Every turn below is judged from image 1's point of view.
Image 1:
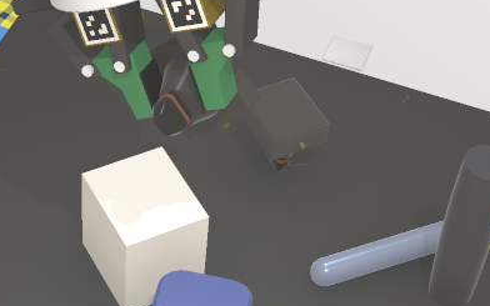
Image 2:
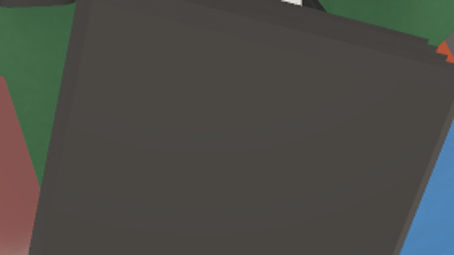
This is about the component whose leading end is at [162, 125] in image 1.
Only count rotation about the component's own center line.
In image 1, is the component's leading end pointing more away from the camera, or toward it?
Toward

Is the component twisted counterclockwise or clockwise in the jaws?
Counterclockwise

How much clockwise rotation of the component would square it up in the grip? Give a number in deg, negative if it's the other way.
17
